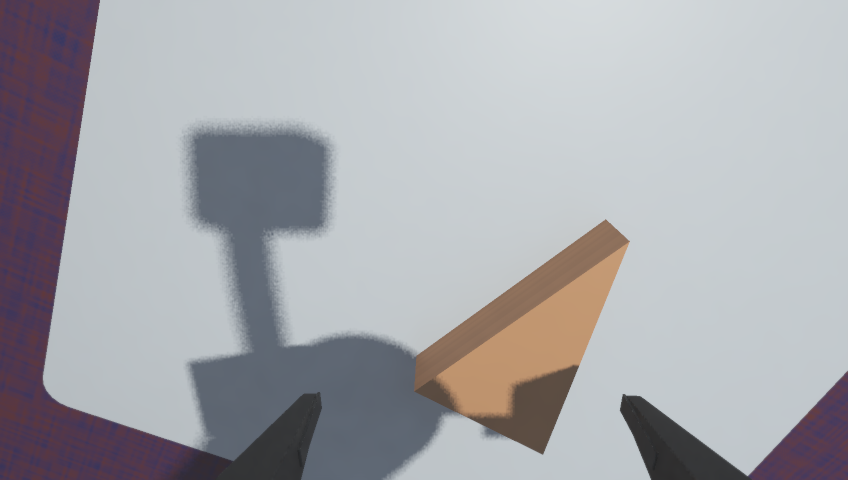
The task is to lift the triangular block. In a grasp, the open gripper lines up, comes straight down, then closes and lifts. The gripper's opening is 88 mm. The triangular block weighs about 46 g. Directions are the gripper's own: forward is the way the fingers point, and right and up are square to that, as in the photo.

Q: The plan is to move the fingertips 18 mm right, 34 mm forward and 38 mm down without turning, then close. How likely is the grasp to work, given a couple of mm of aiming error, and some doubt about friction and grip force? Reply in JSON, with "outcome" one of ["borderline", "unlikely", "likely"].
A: {"outcome": "borderline"}

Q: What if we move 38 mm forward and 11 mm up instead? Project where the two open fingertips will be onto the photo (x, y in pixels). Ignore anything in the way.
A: (342, 304) and (585, 305)

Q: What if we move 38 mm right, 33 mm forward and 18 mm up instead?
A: (447, 292) and (704, 292)

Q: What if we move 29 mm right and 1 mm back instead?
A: (420, 402) and (725, 405)

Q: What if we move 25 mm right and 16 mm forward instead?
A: (407, 366) and (678, 367)

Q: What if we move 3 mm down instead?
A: (322, 409) and (619, 411)

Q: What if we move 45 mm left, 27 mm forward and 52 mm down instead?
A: (236, 457) and (460, 459)

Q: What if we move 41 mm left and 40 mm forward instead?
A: (238, 327) and (470, 328)

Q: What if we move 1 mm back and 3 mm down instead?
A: (321, 410) and (620, 413)
